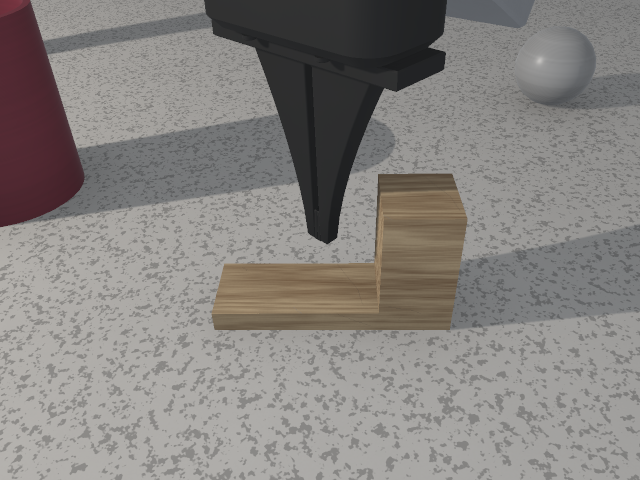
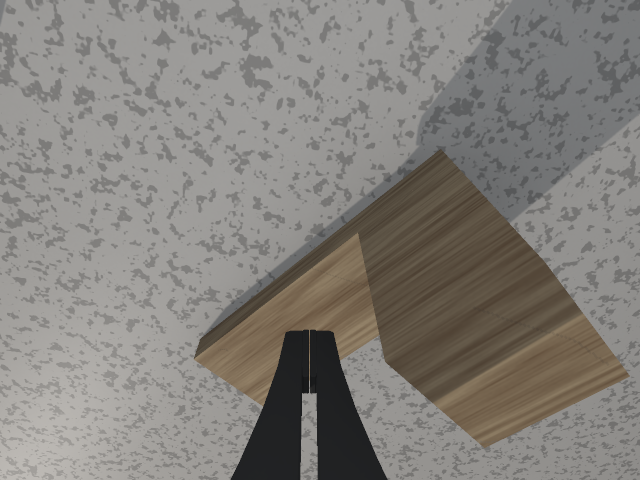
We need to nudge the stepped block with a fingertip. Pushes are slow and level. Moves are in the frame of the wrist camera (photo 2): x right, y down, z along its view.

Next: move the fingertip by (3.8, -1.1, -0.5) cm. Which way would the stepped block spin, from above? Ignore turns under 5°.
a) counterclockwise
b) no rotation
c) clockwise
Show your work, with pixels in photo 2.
The push goes from (309, 337) to (469, 298).
In photo 2, it goes mostly right.
The center of mass is at (406, 293). Projected to the push's height, it's at (411, 310).
The push's line passes through the center of mass.
Pushing right, through the center of mass, slides it with almost no turn.
Answer: b
